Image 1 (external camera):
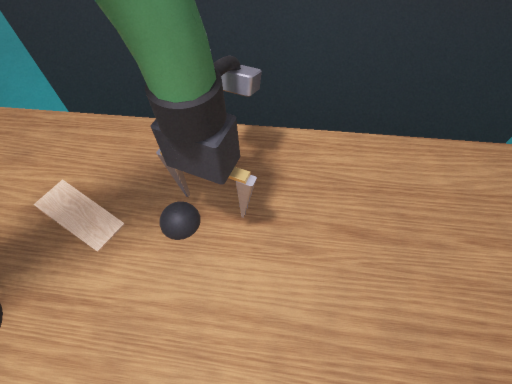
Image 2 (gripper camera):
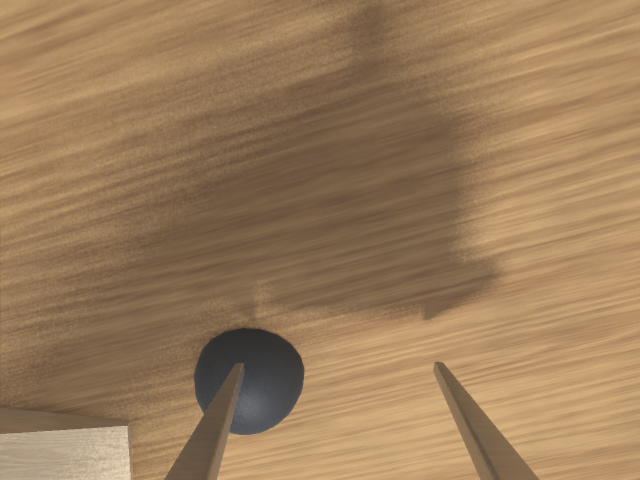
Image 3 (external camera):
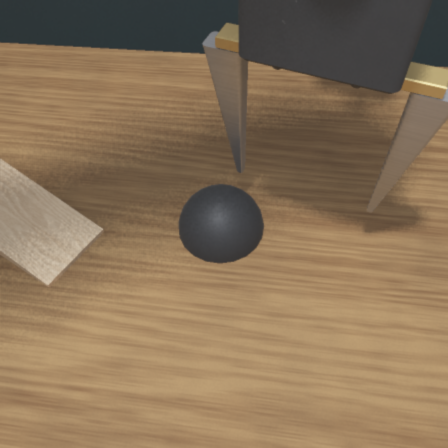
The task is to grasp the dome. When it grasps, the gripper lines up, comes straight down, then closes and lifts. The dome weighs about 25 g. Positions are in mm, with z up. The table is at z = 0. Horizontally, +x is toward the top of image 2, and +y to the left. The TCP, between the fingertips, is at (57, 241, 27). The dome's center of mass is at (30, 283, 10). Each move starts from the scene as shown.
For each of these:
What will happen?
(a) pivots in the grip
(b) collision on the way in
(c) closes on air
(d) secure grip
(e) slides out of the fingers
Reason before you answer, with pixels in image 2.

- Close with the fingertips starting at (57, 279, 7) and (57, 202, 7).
Open fingertips: (252, 336) and (419, 335)
Their height above the table: 7 mm
Way in: a finger hits the dome at (245, 347).
Answer: b

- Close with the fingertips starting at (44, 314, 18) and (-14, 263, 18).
Open fingertips: (172, 378) and (291, 466)
Their height above the table: 18 mm
Way in: clear.
The fingers overlap it by 7 mm from their tips.
They meet a corner or a slope.
That's too steep for friction to hold.
Answer: e
